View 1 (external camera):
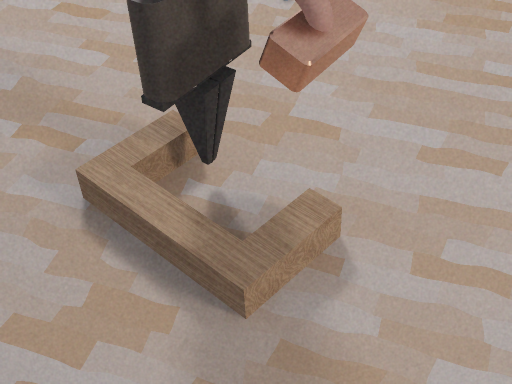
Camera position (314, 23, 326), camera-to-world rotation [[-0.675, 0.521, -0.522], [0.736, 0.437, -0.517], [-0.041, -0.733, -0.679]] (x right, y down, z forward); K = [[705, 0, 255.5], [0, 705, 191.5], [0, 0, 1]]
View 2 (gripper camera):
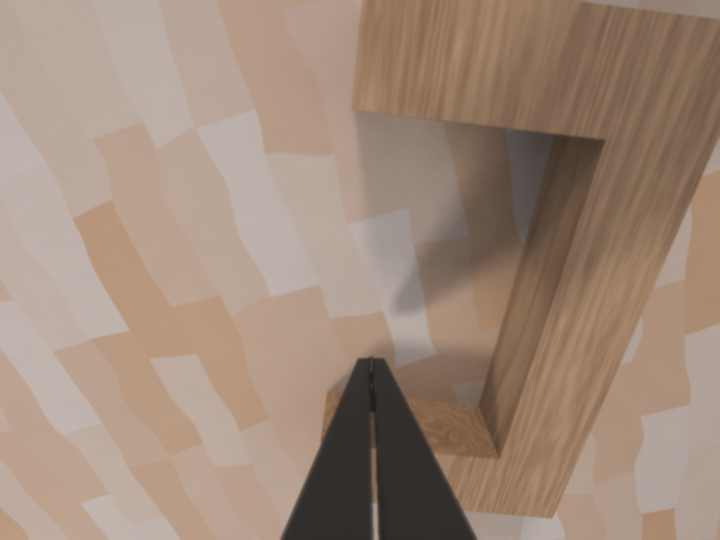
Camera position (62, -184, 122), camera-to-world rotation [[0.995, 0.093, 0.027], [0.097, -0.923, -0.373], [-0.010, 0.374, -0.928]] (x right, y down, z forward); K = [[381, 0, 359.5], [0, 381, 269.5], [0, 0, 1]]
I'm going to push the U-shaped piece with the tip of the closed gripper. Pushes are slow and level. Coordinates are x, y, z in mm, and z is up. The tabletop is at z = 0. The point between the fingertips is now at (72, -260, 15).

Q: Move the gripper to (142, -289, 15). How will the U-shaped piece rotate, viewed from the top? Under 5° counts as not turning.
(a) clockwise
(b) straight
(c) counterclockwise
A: c
